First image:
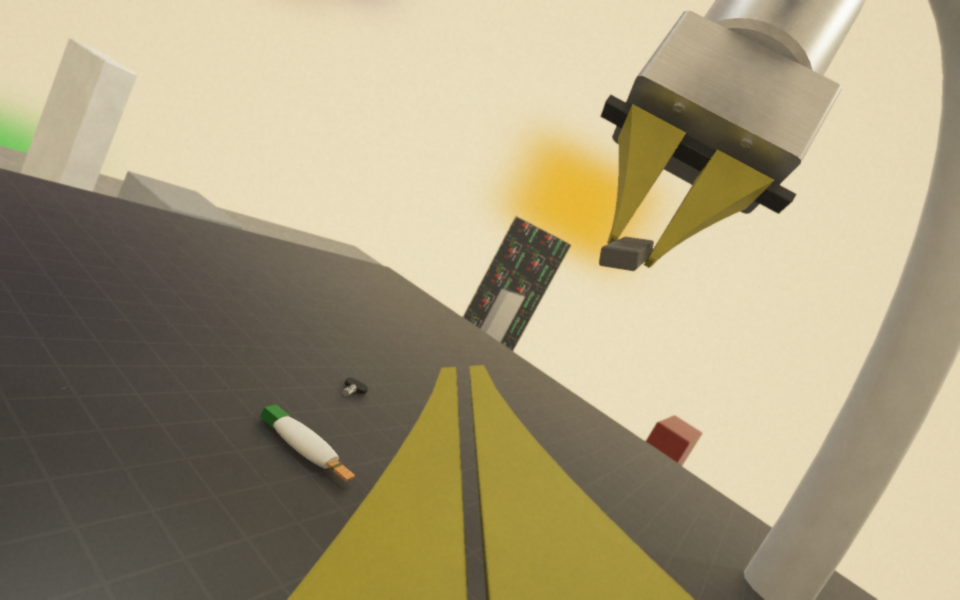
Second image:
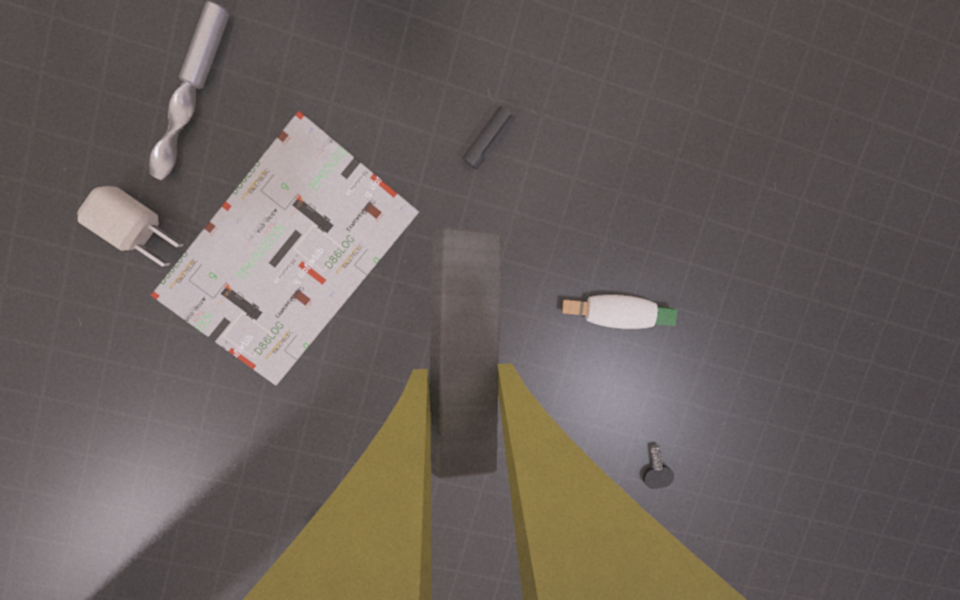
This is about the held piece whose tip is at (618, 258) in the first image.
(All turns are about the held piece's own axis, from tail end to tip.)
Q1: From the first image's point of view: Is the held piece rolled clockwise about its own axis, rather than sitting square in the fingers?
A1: No

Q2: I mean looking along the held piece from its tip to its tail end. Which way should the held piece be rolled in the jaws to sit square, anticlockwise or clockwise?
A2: Clockwise

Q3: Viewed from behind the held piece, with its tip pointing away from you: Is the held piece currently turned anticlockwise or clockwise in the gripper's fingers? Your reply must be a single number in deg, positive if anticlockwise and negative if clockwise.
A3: -23
